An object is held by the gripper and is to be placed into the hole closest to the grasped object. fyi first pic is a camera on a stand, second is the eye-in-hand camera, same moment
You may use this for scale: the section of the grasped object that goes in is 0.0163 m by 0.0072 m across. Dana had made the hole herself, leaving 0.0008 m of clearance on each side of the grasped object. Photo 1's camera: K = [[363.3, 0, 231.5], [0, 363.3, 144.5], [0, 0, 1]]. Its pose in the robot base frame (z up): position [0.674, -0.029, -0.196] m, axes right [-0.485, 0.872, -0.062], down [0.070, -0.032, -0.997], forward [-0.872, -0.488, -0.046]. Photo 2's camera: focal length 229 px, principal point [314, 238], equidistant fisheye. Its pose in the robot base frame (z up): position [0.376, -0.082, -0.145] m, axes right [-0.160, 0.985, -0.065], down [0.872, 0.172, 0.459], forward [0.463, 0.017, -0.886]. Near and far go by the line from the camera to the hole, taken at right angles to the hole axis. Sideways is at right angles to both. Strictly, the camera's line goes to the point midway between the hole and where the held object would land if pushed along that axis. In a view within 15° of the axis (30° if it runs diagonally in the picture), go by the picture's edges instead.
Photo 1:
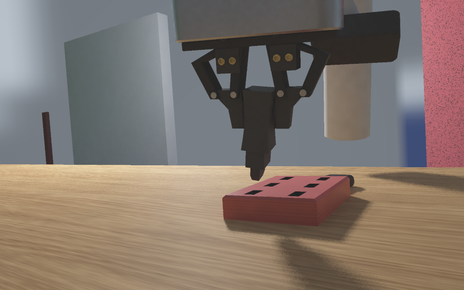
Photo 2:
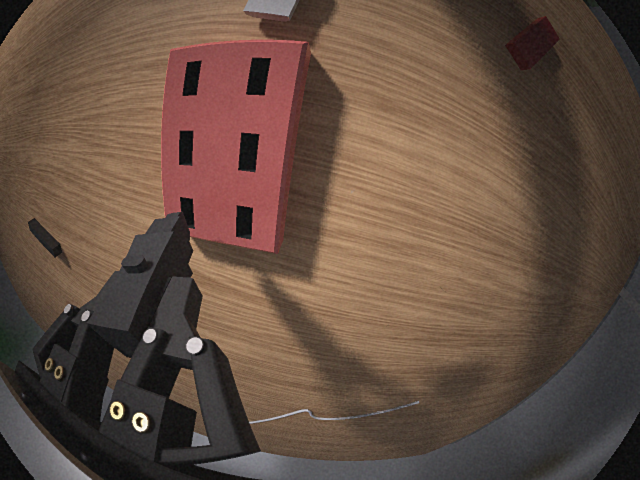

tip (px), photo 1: [257, 177]
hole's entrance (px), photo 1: [253, 192]
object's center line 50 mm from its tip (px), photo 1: [260, 112]
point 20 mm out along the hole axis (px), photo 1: [252, 166]
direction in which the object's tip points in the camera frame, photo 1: [-0.02, 0.95, 0.30]
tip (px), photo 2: [181, 222]
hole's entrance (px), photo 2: [187, 213]
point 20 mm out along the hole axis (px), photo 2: [166, 228]
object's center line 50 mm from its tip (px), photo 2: [142, 304]
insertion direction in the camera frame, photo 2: [0.06, -0.46, 0.89]
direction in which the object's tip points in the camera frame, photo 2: [-0.10, -0.63, 0.77]
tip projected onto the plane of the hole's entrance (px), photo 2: [192, 213]
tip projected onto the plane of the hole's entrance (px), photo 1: [258, 192]
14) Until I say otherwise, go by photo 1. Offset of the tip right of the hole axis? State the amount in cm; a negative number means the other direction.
0.4
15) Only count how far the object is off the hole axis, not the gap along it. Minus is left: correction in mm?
-4 mm
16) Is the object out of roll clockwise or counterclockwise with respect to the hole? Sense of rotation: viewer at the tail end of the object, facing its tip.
counterclockwise
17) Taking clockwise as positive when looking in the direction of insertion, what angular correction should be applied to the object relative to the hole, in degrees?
9°
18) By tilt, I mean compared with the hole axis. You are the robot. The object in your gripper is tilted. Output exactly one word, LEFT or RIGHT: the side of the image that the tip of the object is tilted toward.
LEFT
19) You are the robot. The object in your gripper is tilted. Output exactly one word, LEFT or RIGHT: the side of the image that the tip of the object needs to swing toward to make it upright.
RIGHT
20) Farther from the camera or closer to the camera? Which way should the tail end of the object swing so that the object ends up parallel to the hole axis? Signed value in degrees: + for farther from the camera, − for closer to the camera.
14
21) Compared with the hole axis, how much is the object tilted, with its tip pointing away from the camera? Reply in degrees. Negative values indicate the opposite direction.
14
